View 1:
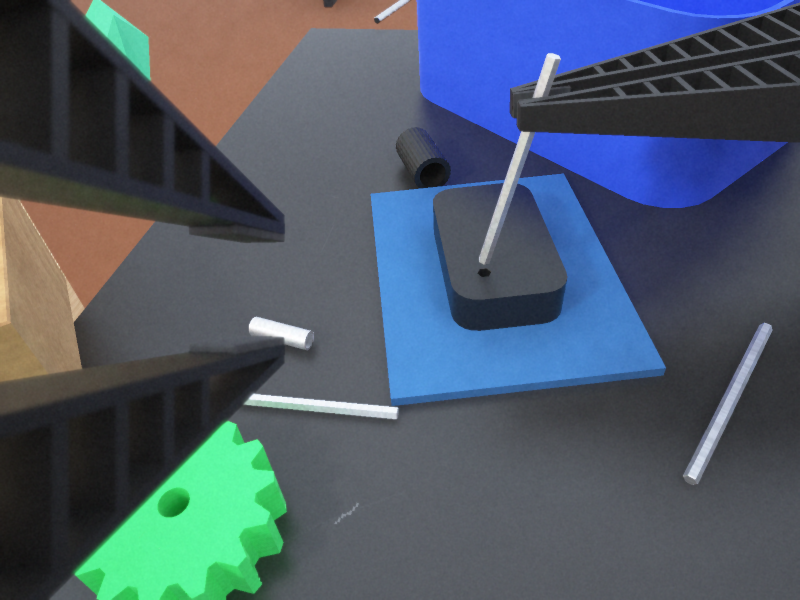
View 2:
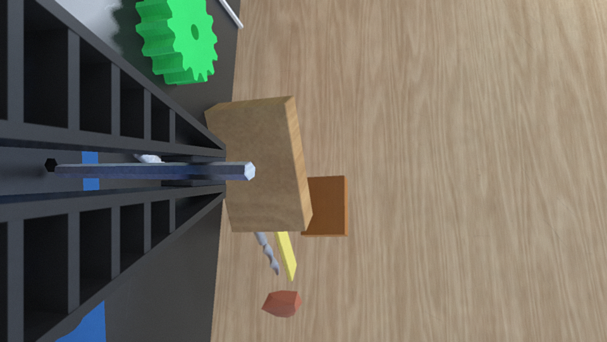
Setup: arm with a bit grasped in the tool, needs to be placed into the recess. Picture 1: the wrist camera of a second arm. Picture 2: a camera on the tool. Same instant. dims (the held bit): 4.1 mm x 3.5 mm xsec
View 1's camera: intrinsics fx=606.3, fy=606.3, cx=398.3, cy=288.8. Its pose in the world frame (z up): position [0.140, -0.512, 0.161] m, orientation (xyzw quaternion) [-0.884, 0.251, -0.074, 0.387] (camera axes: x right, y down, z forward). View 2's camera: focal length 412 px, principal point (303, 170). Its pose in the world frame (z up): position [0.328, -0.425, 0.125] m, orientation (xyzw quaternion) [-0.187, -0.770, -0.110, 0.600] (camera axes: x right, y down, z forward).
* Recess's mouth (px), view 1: (484, 272)
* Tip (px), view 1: (483, 261)
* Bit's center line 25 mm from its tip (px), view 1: (505, 198)
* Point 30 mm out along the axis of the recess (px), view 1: (487, 199)
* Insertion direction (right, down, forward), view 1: [0.06, 0.72, 0.69]
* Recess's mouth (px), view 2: (51, 165)
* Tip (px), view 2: (60, 170)
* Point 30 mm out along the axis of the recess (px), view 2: (138, 158)
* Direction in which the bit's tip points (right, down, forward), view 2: [-0.87, 0.00, 0.49]
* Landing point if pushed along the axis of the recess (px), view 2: (51, 171)
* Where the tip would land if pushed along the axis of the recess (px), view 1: (483, 268)
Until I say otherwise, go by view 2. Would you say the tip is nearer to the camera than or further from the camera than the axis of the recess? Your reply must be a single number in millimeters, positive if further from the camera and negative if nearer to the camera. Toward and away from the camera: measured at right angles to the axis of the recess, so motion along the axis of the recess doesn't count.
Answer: 0
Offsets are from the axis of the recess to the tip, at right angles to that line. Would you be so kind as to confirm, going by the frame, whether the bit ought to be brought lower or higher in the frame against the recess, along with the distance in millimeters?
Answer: Higher, 2 mm
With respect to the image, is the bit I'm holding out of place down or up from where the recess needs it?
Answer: down
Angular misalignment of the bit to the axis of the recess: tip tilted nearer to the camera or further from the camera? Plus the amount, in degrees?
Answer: 15° further
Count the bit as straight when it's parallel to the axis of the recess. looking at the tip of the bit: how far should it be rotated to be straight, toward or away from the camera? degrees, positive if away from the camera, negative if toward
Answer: -15°
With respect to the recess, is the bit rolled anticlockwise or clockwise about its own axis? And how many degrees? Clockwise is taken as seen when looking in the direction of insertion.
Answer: 22° anticlockwise
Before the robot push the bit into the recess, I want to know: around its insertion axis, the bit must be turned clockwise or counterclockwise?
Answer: Clockwise
